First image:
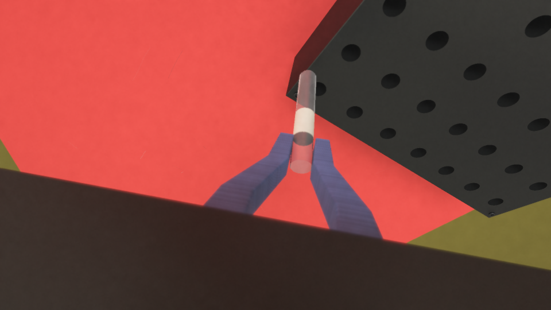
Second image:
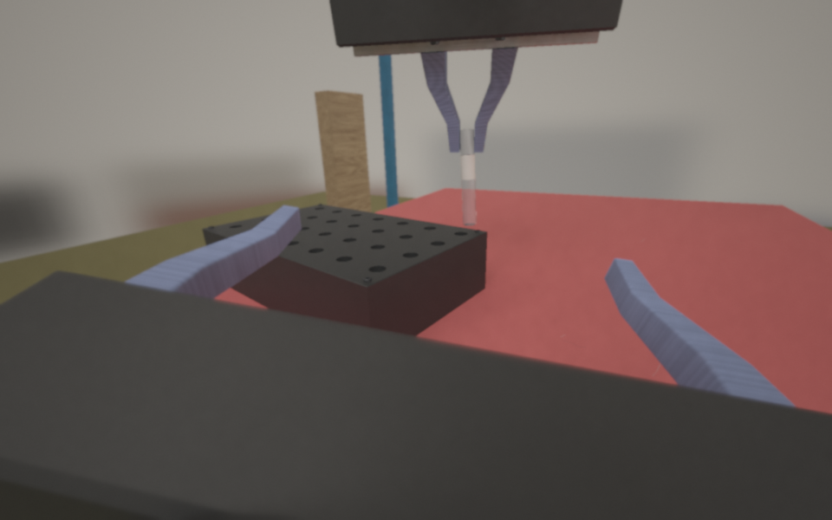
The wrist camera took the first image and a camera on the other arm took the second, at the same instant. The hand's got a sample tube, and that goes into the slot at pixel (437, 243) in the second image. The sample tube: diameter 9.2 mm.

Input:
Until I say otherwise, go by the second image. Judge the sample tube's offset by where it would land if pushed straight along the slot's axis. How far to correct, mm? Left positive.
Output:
22.0 mm
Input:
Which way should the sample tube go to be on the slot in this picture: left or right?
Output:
left
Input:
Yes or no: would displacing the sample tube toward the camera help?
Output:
Yes
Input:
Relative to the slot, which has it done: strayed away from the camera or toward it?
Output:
away
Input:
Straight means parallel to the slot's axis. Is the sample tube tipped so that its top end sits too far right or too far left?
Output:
left
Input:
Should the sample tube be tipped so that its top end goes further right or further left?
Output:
right
